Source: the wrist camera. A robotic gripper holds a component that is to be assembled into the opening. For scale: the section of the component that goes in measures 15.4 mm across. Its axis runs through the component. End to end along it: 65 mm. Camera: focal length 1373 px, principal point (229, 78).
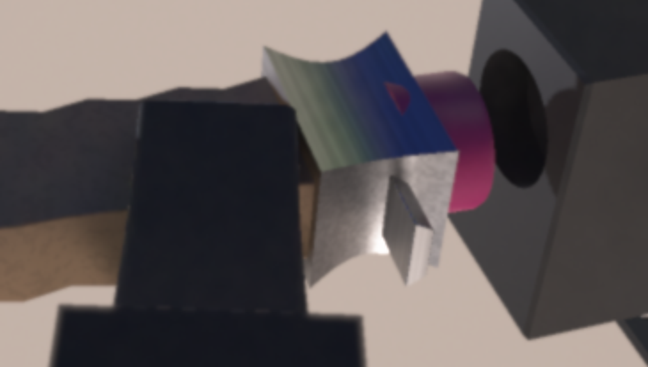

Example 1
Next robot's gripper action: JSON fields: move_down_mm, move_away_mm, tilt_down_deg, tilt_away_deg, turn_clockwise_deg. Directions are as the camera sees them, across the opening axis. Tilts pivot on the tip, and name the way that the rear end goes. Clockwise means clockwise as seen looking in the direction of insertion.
{"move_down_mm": -1.3, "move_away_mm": 3.6, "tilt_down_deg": 2, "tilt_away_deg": -3, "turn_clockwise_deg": 0}
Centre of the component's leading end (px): (466, 138)
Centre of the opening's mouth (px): (512, 118)
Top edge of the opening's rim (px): (499, 49)
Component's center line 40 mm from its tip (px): (106, 189)
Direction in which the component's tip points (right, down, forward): [0.97, -0.12, 0.22]
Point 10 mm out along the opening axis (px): (431, 132)
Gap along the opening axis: 7.7 mm
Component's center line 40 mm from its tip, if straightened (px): (111, 201)
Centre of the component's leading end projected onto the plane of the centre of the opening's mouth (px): (528, 127)
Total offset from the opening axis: 3.8 mm
